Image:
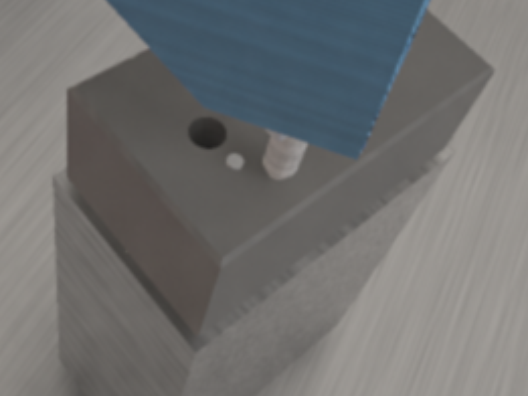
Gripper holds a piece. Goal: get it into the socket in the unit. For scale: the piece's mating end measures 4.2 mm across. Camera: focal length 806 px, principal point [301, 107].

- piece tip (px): [277, 171]
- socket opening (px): [207, 132]
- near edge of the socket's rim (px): [202, 148]
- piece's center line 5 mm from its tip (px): [286, 147]
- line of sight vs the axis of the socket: 35.3 deg
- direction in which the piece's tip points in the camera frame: [-0.23, 0.61, 0.76]
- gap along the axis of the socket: 0 mm
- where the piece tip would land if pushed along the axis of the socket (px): [276, 172]

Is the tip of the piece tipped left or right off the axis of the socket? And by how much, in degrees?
0.2 deg left

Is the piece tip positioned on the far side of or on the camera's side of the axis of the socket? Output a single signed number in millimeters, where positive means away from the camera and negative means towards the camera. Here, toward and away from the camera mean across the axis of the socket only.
-3

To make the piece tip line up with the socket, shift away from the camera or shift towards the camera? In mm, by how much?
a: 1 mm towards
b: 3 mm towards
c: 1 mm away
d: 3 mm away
d
